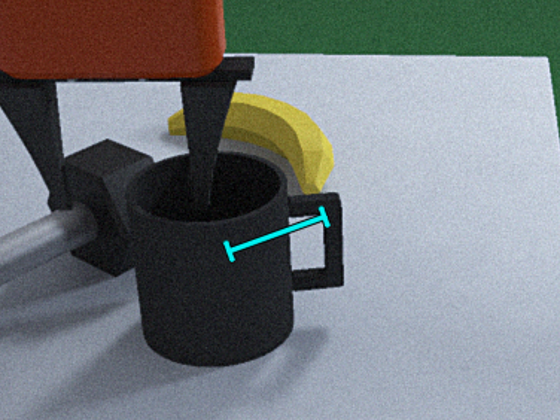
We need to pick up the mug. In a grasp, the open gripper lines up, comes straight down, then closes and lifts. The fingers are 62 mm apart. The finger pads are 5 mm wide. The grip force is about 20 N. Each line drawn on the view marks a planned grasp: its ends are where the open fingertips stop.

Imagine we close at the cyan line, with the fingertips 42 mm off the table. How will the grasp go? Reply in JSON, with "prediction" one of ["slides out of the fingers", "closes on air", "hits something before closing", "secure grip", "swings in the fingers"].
{"prediction": "secure grip"}
